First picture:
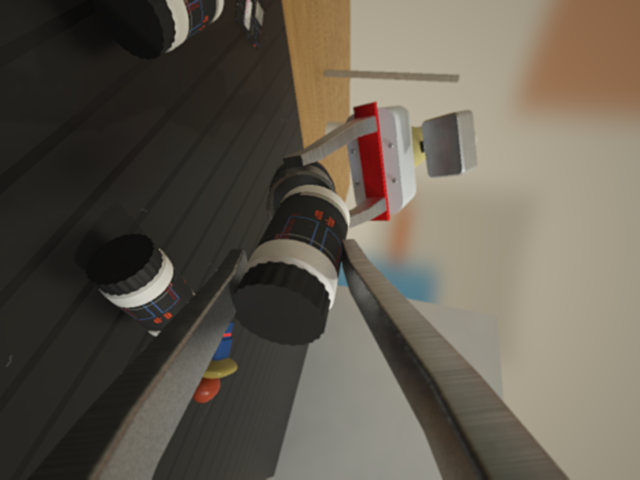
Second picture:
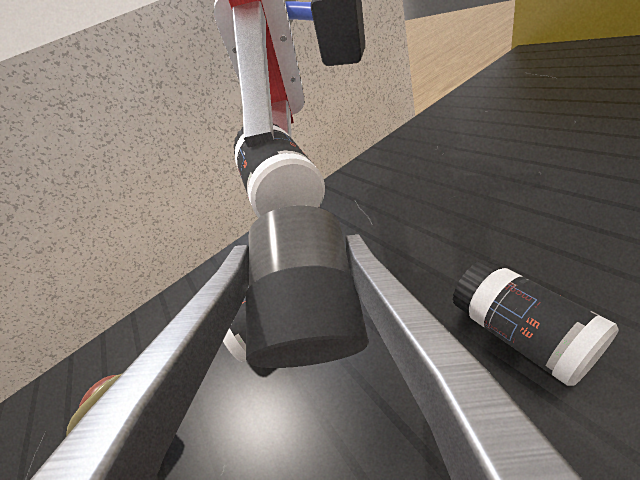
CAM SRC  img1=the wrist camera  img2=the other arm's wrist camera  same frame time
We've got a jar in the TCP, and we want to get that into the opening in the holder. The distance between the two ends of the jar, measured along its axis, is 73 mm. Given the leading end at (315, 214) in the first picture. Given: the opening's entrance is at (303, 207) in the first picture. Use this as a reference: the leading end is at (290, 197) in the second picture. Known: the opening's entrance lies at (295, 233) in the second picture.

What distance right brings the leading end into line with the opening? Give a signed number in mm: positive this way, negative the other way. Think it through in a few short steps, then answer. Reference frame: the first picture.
Leading end at (315, 214), opening at (303, 207)
Gap along the axis ≈ 19.0 mm
Pushed straight in, it lands at (313, 206)
Its miss has a component of 10.5 px right
Scale that way ≈ 1.55 px/mm
Offset = 10.5 / 1.55 = 6.8 mm
Answer: -6.8
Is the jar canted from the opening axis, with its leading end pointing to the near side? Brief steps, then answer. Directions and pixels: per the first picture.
Leading end at (315, 214)
50 mm back along its center line: (292, 276)
If it were straight, that would be at (321, 249)
The difference has a component of 27.3 px to the far side
At about 2.03 px/mm, that's 27.3 / 2.03 = 13.4 mm
Its back end leans asin(13.4 / 50) = 16° that way, so its leading end points to the near side
Answer: yes
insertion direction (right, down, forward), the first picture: [-0.07, -0.38, 0.92]
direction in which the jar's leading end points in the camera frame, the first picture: [0.19, -0.62, 0.76]
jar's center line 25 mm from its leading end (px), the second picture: (278, 177)
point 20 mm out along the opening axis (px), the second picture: (292, 203)
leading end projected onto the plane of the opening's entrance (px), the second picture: (293, 226)
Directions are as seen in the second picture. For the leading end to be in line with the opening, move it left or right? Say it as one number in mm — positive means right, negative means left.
0.6
